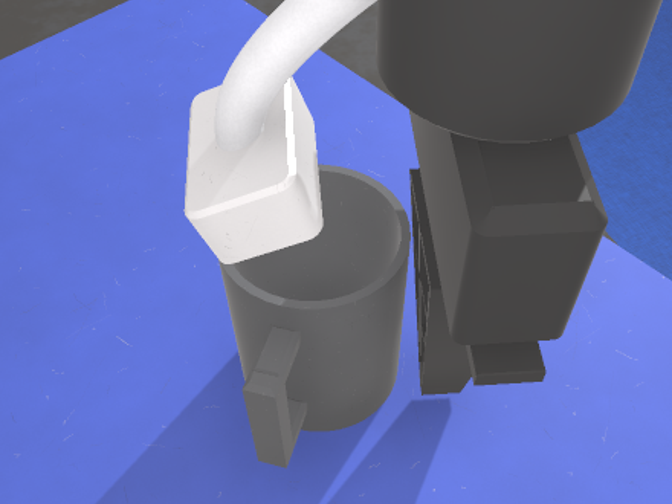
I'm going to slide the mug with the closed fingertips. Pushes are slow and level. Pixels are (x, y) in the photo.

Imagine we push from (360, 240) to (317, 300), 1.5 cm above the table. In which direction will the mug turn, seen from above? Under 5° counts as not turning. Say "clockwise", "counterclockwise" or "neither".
counterclockwise
